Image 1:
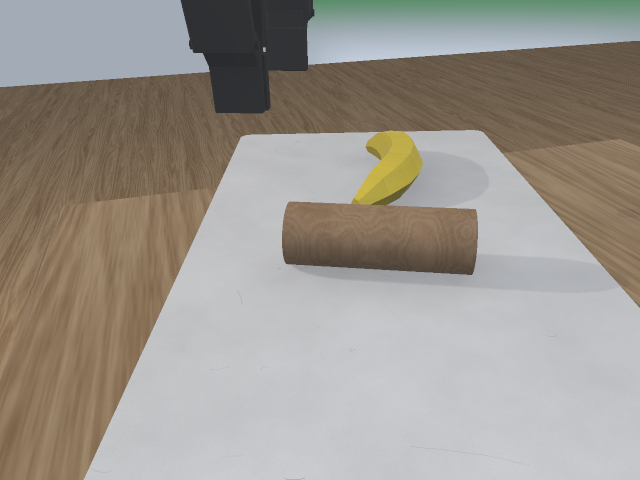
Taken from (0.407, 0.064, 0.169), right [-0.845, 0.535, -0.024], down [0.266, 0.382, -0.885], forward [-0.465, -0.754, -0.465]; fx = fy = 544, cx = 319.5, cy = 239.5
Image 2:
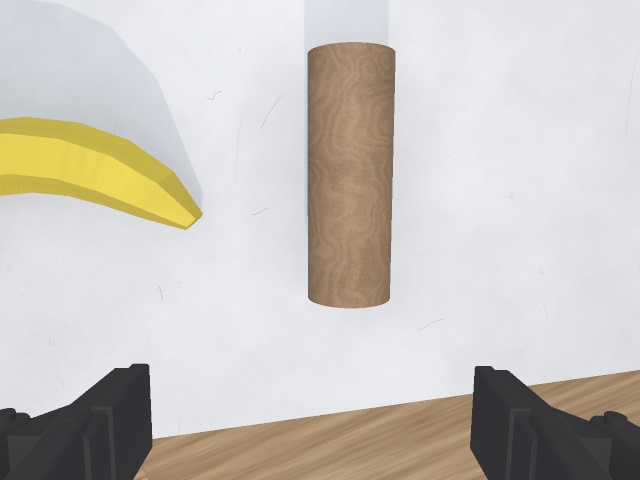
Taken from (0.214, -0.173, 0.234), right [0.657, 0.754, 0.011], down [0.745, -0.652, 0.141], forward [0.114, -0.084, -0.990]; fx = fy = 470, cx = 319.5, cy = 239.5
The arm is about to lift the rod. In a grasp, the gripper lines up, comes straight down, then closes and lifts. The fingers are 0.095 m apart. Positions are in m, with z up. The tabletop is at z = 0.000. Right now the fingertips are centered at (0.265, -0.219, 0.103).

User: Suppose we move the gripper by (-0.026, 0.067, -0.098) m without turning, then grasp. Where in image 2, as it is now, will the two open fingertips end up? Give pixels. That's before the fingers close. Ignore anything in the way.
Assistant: (285, 182) and (481, 184)

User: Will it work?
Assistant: Yes

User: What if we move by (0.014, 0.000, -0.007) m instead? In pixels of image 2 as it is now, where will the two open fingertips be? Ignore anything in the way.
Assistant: (190, 427) and (493, 429)

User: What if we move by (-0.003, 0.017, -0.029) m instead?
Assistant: (207, 329) and (475, 331)

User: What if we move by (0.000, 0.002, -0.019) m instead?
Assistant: (175, 374) and (457, 376)
